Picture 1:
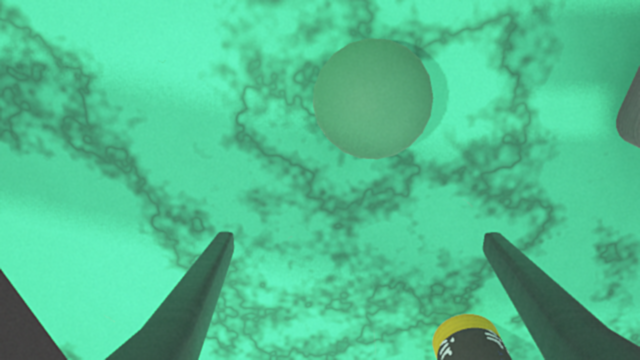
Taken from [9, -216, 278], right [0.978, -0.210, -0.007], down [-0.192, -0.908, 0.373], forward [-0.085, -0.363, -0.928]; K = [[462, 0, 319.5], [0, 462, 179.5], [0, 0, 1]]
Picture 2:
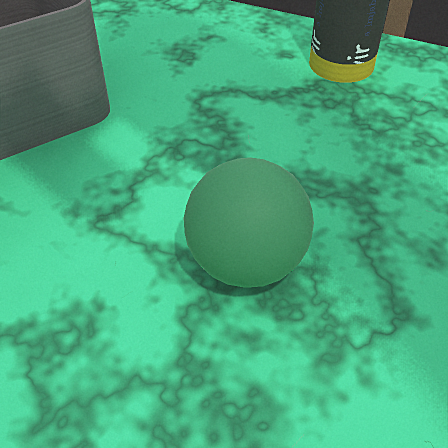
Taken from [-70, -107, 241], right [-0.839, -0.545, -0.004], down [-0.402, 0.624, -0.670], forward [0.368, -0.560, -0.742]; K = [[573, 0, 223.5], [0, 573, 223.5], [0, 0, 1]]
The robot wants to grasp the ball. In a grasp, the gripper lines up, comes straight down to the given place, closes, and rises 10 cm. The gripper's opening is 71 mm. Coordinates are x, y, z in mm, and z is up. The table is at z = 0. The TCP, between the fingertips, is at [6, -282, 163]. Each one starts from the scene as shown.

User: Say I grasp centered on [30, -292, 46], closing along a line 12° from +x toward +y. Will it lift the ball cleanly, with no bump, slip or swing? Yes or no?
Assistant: No

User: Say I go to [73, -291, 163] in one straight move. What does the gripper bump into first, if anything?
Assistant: Nothing

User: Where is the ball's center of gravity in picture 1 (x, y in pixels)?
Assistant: [372, 99]
